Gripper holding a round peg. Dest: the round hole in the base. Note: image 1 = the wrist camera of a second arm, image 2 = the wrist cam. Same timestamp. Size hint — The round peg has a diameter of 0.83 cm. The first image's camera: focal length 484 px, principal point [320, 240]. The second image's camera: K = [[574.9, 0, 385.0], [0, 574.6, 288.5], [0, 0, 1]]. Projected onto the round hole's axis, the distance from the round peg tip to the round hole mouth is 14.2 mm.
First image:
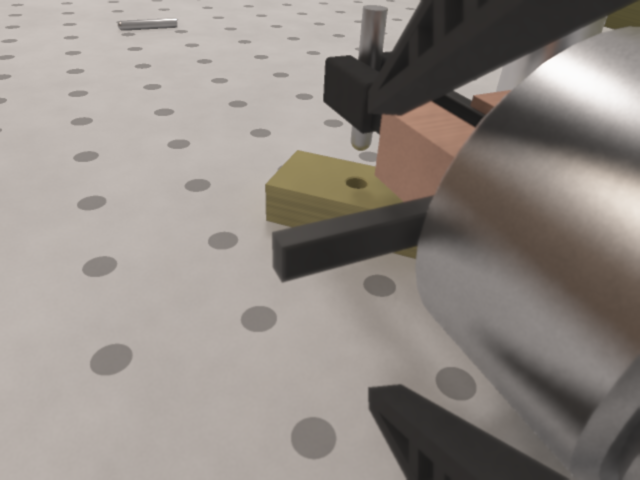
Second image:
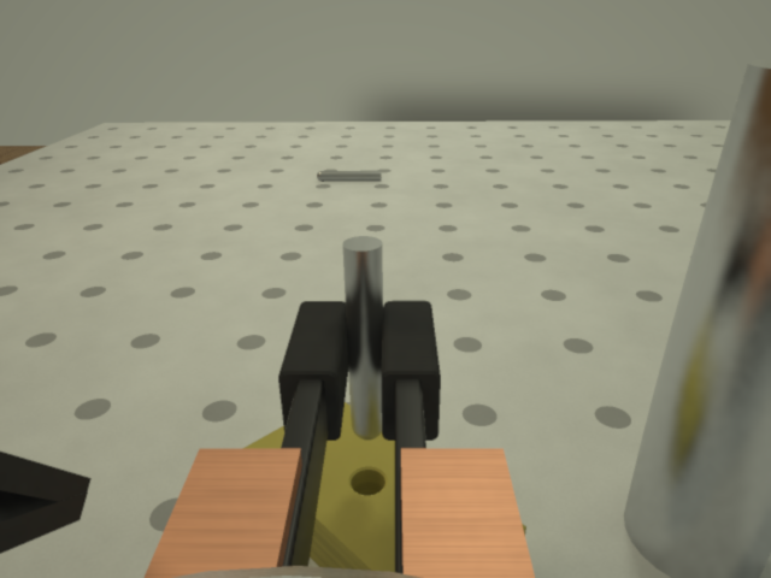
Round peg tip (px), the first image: [360, 149]
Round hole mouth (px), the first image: [356, 182]
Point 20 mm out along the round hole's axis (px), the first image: [361, 137]
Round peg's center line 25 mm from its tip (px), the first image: [366, 86]
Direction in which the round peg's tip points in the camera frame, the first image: [-0.05, 0.80, 0.60]
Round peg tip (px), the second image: [368, 435]
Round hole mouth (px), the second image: [367, 480]
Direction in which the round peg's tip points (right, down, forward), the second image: [0.01, 0.89, 0.45]
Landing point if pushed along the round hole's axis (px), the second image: [369, 478]
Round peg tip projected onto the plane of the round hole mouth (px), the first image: [356, 181]
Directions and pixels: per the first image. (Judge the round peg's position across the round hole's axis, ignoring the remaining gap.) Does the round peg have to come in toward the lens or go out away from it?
in
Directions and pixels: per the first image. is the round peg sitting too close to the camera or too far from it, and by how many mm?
too far from the camera, 0.9 mm
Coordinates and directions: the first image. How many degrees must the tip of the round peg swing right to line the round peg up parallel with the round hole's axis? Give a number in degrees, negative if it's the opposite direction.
0
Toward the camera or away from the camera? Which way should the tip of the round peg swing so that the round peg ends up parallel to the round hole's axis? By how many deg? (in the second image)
0°
